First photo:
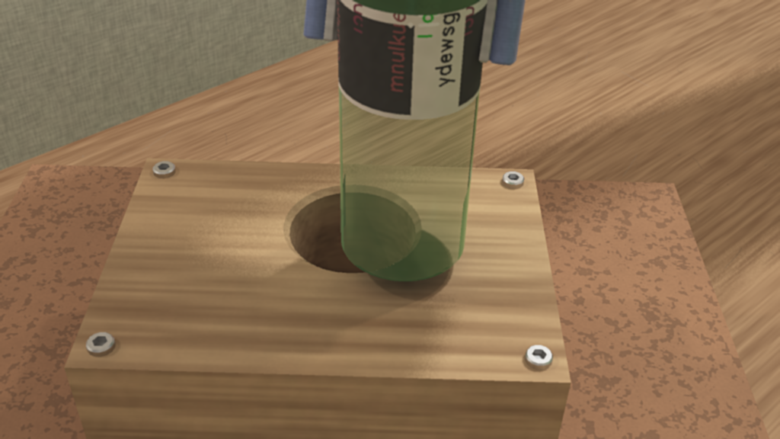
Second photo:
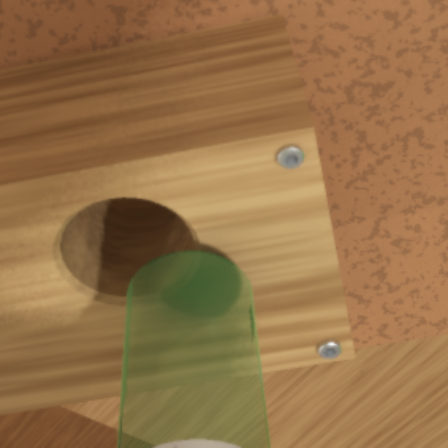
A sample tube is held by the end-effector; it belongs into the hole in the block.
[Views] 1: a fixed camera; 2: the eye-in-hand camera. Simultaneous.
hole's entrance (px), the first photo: [352, 226]
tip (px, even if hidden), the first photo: [402, 242]
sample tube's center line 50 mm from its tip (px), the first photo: [411, 30]
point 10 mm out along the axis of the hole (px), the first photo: [352, 191]
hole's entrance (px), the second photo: [127, 253]
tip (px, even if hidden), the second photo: [189, 293]
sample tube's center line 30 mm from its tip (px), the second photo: [193, 432]
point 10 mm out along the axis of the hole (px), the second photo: [124, 292]
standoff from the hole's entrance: 4.2 mm
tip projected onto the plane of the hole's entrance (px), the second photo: [189, 277]
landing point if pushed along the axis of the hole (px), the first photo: [402, 256]
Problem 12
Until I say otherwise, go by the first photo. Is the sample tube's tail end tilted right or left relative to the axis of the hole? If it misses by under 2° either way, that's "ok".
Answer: ok
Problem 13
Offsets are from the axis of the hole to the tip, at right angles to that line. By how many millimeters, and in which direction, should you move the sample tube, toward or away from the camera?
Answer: 10.1 mm away from the camera
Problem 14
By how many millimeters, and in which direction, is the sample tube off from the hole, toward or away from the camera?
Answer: 10.1 mm toward the camera
